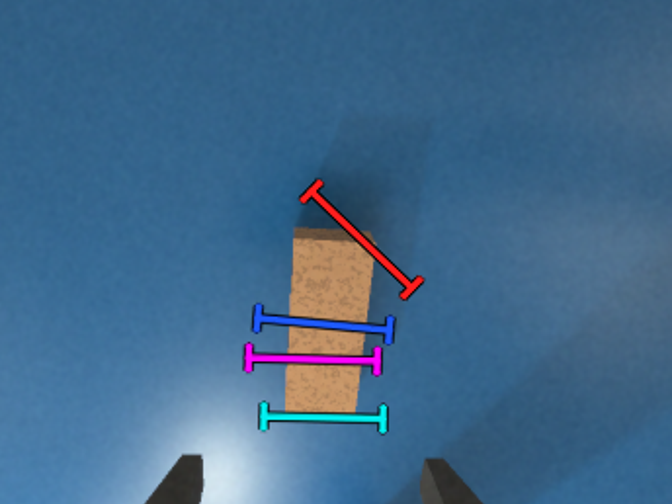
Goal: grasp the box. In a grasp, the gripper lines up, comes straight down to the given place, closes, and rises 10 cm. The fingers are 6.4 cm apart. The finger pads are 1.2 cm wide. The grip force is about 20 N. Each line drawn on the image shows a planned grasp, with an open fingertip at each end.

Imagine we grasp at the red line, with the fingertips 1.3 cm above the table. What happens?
It slips out as the fingers close.
